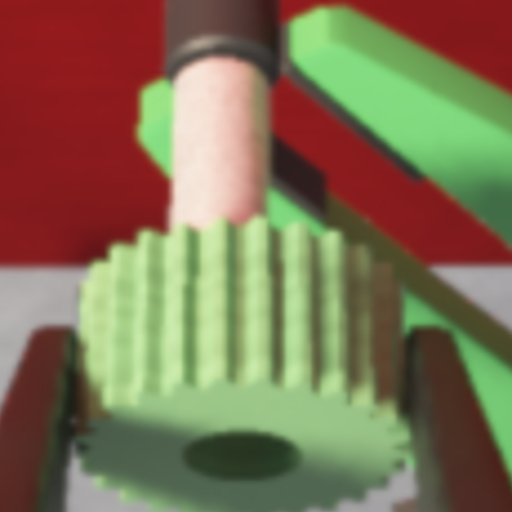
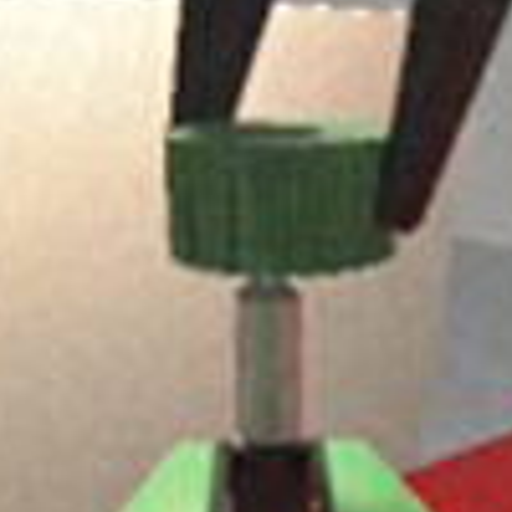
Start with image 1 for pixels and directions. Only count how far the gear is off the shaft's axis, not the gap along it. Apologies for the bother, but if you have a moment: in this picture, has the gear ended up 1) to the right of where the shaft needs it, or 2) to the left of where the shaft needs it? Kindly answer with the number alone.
1
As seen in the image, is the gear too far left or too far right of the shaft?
Too far right
